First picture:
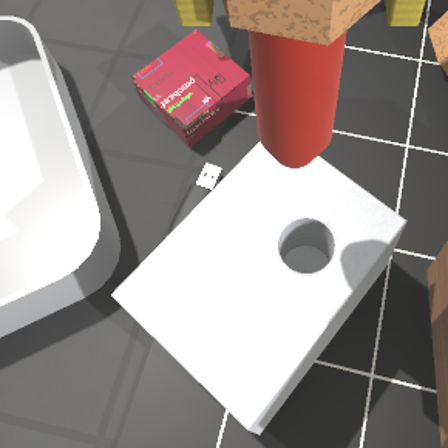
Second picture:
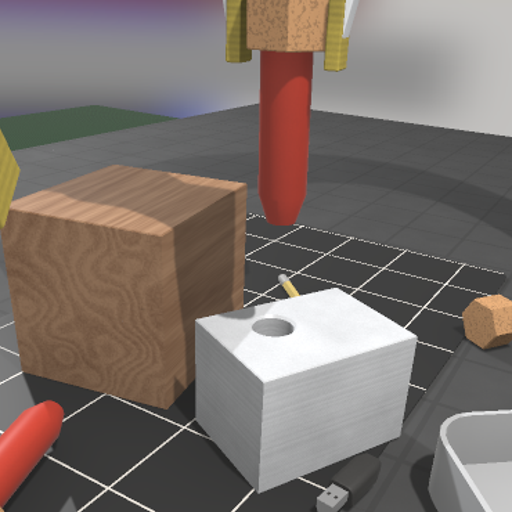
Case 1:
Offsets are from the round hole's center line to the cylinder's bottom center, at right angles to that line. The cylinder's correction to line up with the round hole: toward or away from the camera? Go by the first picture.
Toward

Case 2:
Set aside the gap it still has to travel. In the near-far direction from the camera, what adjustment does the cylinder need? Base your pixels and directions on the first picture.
Move it nearer the camera.

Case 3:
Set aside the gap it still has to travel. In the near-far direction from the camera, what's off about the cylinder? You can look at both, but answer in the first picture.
It's too far from the camera.

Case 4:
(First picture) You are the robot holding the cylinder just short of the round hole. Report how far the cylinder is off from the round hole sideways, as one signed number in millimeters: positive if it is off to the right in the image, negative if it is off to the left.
-3.8 mm

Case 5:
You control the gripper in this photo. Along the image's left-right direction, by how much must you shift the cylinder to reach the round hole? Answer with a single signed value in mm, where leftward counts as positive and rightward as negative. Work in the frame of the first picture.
-3.8 mm
